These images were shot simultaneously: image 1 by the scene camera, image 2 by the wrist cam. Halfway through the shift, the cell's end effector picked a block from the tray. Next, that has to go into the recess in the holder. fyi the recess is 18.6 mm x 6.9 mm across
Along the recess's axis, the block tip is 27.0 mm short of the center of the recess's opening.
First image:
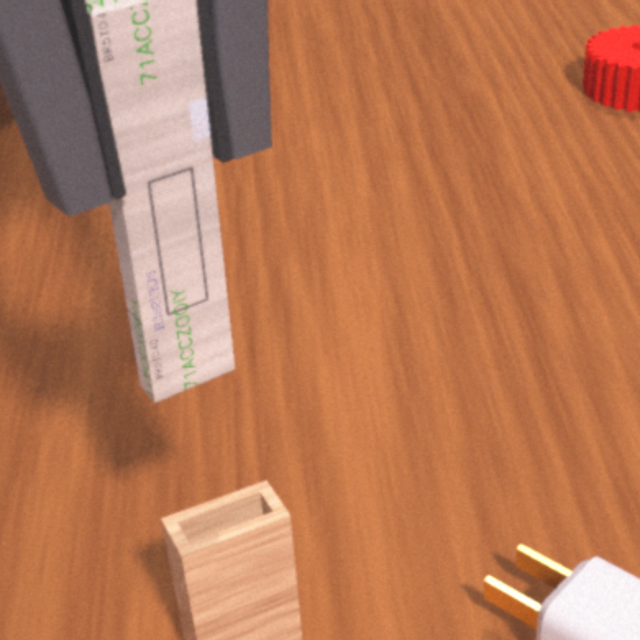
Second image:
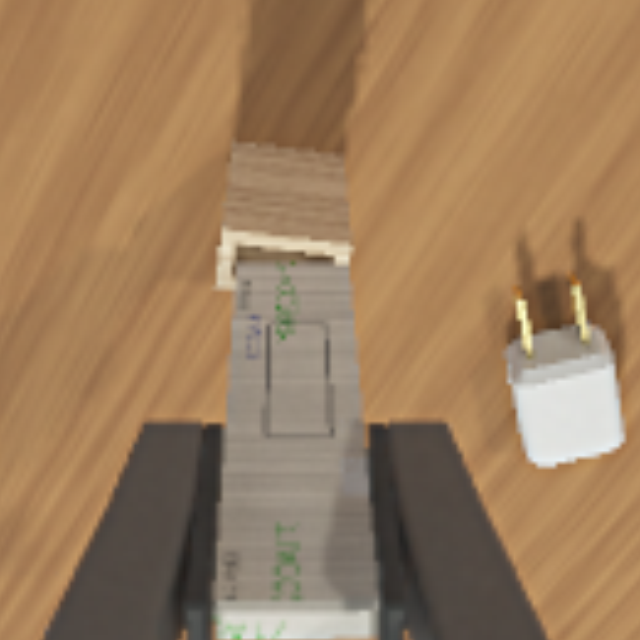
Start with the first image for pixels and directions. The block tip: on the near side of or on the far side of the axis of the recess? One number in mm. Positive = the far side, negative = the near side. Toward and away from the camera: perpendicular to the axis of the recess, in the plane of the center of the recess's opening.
+11.9
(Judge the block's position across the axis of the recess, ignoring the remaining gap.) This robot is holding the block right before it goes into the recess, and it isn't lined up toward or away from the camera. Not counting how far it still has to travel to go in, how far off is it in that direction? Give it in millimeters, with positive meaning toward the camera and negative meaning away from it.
-11.9 mm
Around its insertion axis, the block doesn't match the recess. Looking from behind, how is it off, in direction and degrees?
Counter-clockwise by 8°
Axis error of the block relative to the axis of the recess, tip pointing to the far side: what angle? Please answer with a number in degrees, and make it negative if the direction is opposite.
+1
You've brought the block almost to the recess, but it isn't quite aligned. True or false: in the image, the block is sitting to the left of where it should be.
True
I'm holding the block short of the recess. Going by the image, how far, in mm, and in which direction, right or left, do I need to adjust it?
3.2 mm, right
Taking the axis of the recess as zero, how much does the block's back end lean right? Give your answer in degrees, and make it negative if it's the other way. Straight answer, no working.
+1
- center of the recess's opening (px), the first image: (225, 516)
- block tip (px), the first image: (188, 381)
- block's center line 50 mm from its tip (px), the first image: (157, 155)
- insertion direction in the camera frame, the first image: [0.04, 0.78, 0.62]
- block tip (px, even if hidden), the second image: (292, 277)
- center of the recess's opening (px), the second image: (283, 266)
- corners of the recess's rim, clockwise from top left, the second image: (234, 243), (335, 256), (330, 288), (230, 276)
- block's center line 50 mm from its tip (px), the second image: (294, 468)
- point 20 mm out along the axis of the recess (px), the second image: (282, 320)
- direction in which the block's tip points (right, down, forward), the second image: [-0.01, -0.47, 0.88]
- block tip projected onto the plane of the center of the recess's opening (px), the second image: (292, 206)
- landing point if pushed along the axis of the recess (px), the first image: (204, 481)
